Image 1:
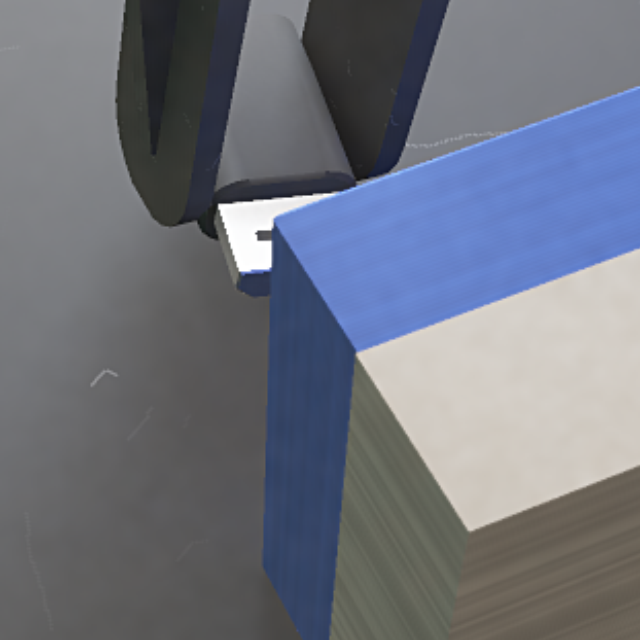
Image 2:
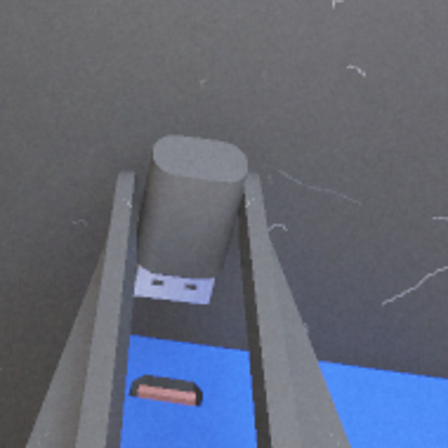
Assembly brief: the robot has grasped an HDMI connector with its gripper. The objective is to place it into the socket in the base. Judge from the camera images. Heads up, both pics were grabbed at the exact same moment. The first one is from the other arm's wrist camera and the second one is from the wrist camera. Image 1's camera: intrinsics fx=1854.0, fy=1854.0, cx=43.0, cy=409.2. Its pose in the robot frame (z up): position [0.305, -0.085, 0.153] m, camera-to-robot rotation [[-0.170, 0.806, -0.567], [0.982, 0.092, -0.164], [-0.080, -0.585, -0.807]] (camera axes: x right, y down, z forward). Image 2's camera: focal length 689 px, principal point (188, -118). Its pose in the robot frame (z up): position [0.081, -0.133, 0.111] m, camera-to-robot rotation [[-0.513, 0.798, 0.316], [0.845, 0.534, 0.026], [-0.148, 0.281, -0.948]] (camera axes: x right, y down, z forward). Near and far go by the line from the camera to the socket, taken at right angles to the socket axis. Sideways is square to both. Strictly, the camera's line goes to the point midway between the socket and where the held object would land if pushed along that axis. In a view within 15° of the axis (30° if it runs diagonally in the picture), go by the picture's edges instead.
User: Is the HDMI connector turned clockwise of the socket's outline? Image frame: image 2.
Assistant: No.

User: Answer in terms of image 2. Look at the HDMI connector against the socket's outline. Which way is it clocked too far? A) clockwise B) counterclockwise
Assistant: B

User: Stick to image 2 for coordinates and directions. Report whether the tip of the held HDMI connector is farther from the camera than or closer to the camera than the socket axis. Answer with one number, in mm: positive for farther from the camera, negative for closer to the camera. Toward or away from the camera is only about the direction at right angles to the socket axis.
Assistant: 2.0

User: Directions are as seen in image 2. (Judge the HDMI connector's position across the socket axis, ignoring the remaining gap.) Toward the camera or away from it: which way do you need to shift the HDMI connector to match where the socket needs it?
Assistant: Toward

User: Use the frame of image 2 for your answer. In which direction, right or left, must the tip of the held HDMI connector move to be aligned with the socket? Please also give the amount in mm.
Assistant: left, 1.0 mm

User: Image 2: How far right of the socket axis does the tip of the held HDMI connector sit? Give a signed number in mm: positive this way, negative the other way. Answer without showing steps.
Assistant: 1.0

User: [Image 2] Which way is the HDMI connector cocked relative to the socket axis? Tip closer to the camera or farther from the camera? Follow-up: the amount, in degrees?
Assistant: farther, 5°

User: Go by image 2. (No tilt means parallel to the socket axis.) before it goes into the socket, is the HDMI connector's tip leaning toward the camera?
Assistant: no

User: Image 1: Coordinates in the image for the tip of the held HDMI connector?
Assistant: (303, 279)

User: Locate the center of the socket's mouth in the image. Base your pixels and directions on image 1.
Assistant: (406, 436)

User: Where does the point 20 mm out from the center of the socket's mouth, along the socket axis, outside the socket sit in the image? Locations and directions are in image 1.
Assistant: (309, 284)

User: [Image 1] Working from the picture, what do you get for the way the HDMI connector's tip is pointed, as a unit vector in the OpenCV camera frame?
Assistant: [0.20, 0.82, -0.54]

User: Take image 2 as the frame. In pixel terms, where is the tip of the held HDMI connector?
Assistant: (171, 289)

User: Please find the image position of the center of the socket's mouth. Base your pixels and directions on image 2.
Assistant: (166, 389)

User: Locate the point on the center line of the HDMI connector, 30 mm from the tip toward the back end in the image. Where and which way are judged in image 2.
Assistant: (198, 167)

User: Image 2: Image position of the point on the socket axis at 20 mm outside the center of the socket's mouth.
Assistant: (166, 309)

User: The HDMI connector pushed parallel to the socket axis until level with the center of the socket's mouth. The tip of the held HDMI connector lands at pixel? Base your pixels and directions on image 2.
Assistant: (171, 379)

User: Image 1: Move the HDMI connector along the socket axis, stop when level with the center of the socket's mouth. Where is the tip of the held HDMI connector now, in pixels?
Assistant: (410, 448)
